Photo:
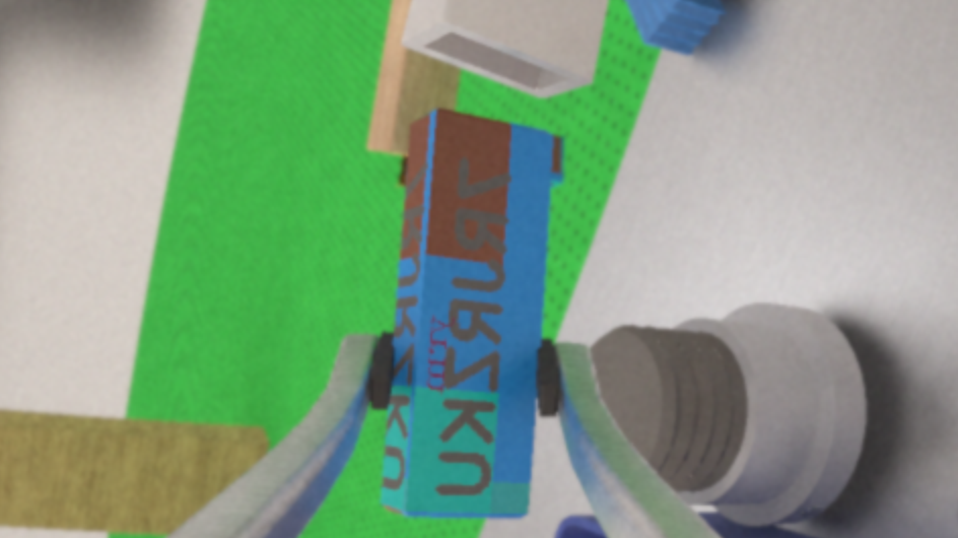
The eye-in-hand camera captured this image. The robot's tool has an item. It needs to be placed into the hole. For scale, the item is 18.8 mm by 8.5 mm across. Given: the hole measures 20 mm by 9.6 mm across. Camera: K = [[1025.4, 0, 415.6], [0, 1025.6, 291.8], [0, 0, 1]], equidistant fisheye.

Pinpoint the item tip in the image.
[482, 124]

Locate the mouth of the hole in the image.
[496, 62]

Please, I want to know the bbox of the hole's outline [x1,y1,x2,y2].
[422, 31, 570, 90]

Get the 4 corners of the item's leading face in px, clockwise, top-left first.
[417, 118], [439, 107], [546, 130], [521, 139]

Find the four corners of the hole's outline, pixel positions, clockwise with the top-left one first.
[422, 46], [451, 31], [570, 79], [536, 90]

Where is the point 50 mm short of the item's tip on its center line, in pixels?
[457, 475]

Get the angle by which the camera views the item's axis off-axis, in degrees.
74°

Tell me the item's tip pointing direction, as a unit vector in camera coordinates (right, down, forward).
[0.08, -0.99, 0.11]

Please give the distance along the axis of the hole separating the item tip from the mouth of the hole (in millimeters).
9.7 mm

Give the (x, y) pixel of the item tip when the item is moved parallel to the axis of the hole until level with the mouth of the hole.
[496, 62]

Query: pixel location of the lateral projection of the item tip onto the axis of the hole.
[482, 124]

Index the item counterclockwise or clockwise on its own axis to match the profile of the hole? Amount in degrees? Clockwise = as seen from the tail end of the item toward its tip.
0°

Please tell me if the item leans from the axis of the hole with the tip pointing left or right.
left

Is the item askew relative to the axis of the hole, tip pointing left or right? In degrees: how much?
left, 9°

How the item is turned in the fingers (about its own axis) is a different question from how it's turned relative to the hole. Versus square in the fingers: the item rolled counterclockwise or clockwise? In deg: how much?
clockwise, 27°

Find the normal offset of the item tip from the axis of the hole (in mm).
0.1 mm
